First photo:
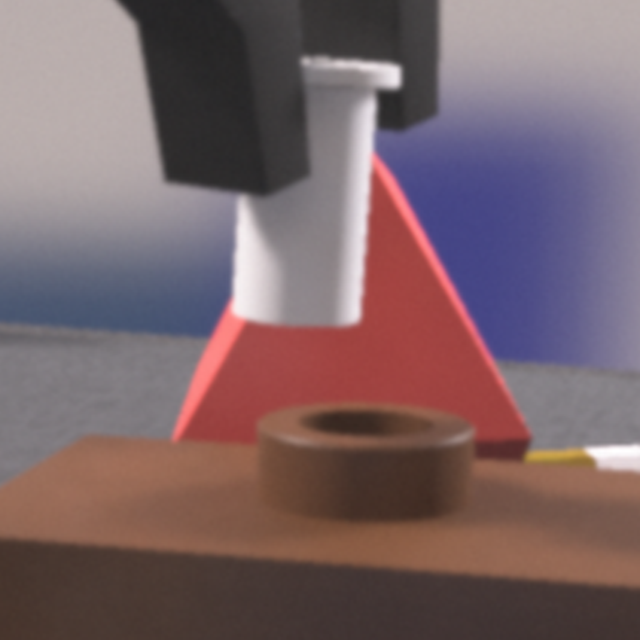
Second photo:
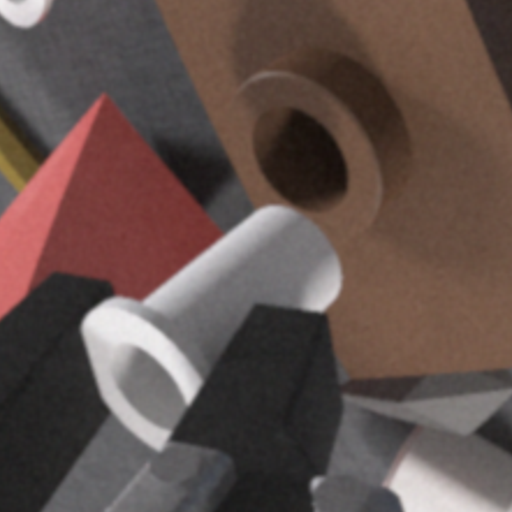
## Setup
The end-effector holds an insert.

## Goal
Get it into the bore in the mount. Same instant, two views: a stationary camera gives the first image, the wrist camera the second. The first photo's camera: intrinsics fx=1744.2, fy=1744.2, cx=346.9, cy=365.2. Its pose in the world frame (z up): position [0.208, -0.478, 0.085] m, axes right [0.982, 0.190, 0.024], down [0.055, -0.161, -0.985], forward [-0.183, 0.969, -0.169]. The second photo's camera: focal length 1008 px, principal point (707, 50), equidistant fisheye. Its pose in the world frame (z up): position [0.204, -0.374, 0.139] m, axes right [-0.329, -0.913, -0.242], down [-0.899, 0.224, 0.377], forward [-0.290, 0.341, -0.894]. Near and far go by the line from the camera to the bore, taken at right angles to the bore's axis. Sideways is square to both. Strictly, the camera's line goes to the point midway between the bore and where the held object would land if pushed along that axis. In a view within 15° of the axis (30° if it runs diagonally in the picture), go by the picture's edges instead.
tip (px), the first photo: (296, 314)
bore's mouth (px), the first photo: (366, 423)
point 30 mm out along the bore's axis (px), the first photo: (372, 171)
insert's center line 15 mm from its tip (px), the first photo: (304, 186)
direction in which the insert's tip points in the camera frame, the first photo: [-0.07, 0.98, 0.20]
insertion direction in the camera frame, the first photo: [-0.02, 0.99, 0.17]
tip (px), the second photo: (292, 258)
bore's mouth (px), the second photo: (299, 160)
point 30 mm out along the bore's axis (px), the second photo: (160, 279)
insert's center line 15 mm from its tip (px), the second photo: (223, 319)
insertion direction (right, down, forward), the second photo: [0.24, -0.38, 0.89]
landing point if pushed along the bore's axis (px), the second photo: (346, 206)
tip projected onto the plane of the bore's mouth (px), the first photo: (293, 425)

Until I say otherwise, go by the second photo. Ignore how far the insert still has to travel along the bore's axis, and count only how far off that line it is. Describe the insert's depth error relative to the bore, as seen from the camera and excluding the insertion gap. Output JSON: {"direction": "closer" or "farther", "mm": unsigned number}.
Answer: {"direction": "closer", "mm": 1.2}

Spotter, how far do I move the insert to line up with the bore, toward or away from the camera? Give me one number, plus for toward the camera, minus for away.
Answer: -1.2 mm

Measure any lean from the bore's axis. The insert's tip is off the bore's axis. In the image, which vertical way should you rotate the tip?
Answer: Up

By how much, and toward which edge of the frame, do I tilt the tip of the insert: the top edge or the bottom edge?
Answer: 2° toward the top edge

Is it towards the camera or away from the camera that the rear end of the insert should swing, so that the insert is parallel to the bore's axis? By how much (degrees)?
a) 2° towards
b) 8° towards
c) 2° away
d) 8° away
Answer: c

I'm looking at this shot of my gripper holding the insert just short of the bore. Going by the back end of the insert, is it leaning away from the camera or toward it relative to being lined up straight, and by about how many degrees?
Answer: Toward the camera, 2°
